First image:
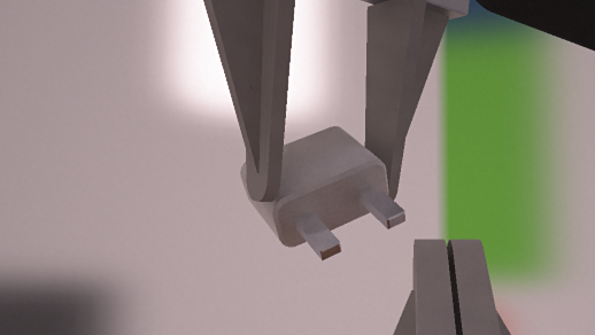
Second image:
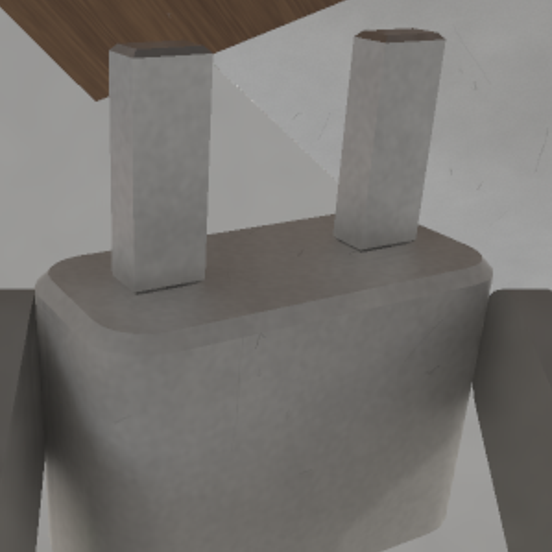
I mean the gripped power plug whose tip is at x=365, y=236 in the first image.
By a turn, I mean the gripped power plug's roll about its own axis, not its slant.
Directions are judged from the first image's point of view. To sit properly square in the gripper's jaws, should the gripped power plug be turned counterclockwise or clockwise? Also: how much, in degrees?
clockwise, 28°

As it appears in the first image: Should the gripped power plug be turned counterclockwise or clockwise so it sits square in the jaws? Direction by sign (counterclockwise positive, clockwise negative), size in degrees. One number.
-28

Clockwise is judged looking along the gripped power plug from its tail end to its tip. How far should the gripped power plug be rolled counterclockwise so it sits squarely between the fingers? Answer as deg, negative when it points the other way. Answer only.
28
